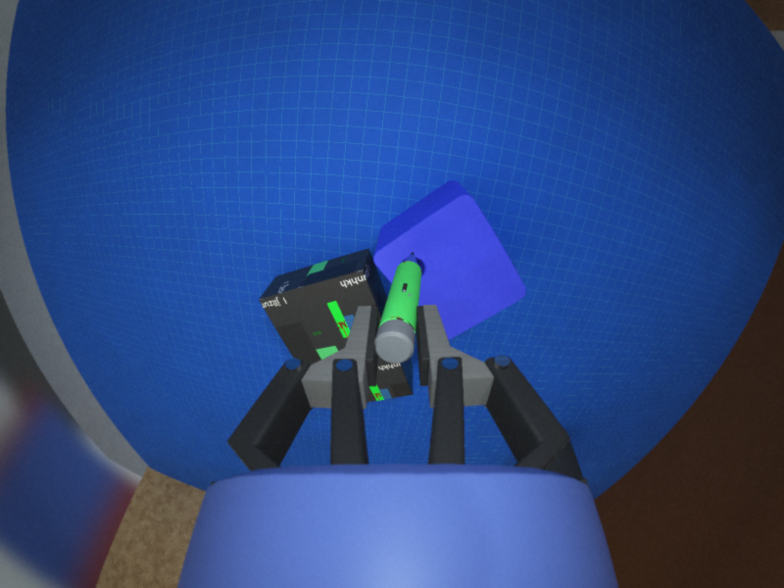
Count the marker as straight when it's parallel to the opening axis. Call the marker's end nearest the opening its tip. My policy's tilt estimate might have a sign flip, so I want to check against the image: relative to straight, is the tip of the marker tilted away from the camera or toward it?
The tip is tilted away from the camera.

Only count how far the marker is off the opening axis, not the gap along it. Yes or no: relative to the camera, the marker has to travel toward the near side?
No

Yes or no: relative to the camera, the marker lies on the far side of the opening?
No

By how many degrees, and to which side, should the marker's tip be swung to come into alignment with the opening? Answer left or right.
5 degrees, left

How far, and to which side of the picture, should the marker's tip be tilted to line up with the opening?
5° to the left
